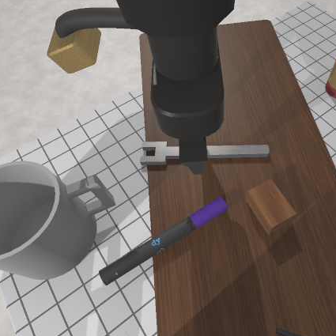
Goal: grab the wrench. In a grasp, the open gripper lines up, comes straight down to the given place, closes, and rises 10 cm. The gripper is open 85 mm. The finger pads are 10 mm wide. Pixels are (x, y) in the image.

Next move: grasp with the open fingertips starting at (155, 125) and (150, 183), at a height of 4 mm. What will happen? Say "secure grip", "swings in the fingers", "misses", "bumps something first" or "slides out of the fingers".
secure grip
